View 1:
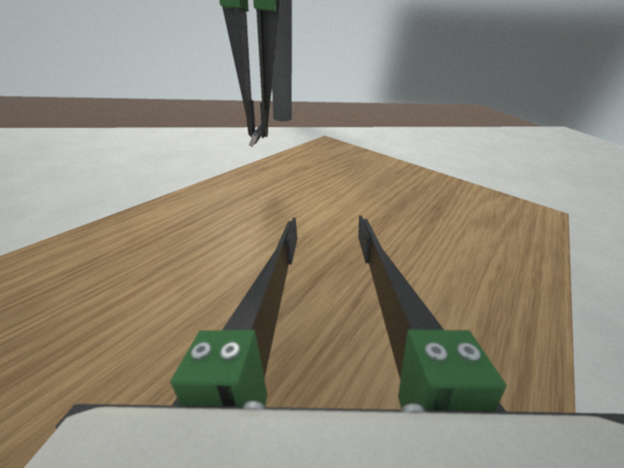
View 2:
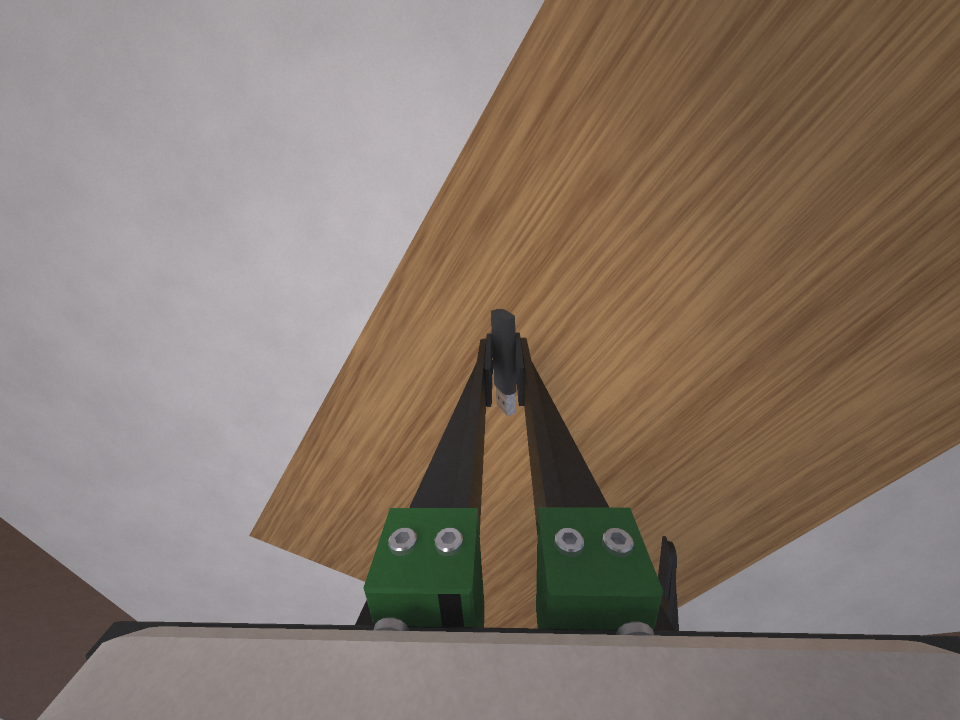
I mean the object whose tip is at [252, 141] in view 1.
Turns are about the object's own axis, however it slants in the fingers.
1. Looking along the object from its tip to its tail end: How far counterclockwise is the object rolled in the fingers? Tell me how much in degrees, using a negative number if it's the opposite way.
-25.7
